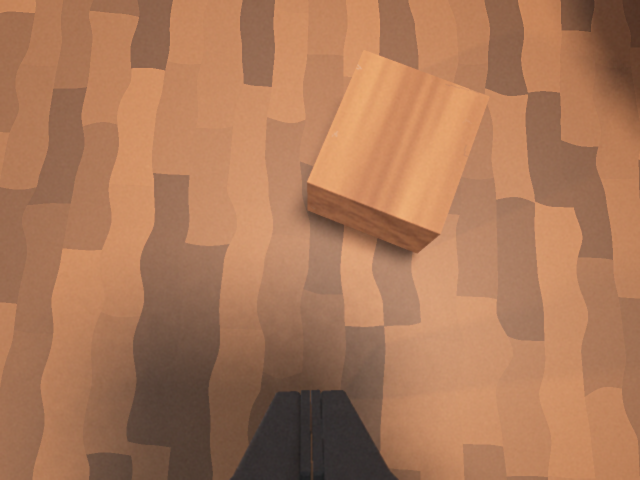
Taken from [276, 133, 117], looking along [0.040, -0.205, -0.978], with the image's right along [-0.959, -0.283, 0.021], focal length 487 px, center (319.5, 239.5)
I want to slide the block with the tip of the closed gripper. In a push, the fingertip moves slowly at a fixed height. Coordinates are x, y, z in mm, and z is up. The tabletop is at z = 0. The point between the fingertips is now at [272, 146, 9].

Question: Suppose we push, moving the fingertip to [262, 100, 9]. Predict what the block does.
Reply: It slides, and turns counterclockwise by about 20° (seen from above).
